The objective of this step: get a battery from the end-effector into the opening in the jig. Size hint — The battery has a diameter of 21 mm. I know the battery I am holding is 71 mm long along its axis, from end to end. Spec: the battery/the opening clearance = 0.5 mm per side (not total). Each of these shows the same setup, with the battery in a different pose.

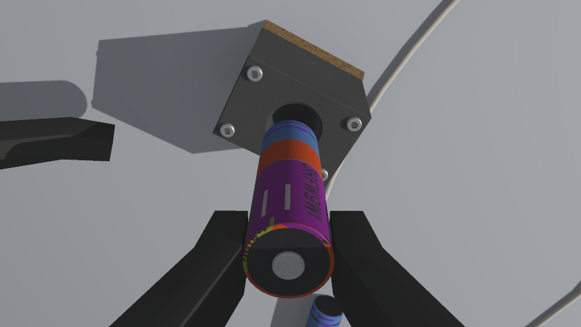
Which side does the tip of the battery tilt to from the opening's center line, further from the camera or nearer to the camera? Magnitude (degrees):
further, 6°
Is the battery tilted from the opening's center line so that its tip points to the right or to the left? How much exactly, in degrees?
left, 3°
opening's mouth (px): [293, 128]

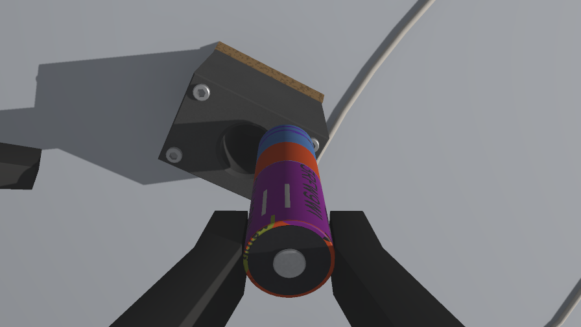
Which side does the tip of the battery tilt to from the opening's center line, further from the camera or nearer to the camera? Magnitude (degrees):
further, 2°
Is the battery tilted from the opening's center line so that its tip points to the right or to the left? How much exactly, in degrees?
left, 1°
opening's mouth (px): [246, 151]

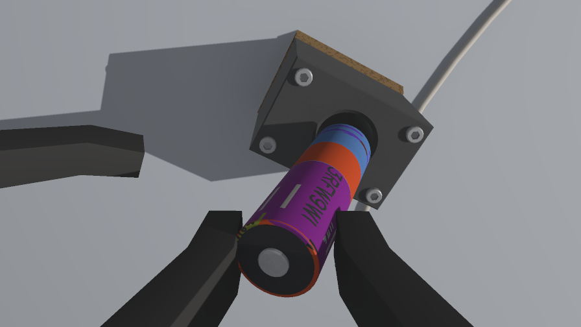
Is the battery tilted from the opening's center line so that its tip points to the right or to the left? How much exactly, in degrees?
right, 18°
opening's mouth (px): [344, 141]

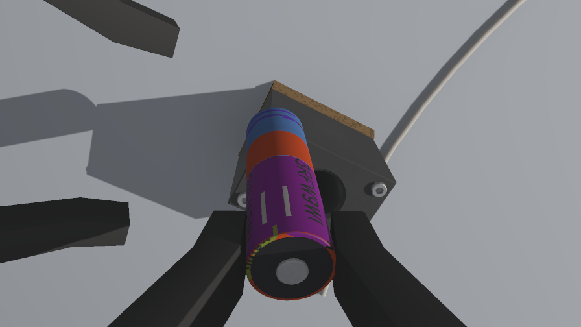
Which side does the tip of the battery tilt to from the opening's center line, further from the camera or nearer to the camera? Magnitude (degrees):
nearer, 6°
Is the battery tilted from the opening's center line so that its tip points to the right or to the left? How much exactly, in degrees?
left, 4°
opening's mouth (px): [315, 195]

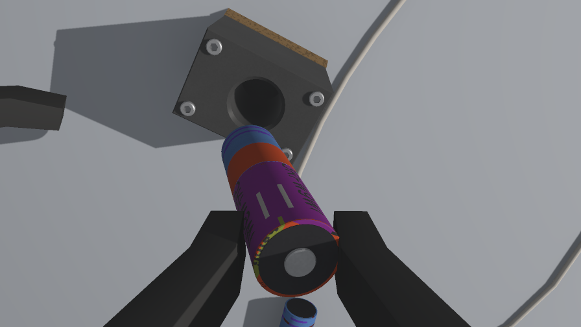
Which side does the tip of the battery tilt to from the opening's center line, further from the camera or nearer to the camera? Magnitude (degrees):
further, 5°
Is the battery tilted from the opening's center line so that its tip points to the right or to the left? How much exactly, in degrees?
left, 14°
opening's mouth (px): [255, 105]

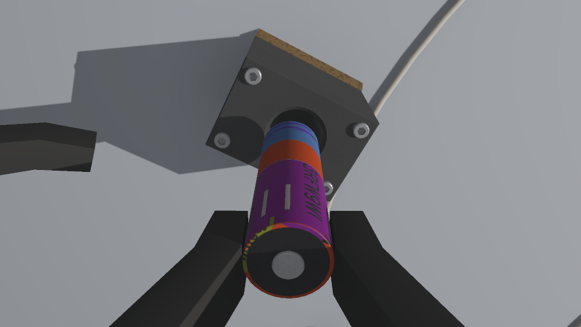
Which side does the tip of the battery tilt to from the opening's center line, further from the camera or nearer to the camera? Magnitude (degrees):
0°
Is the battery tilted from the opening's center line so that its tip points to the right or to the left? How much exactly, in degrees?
0°
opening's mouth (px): [295, 136]
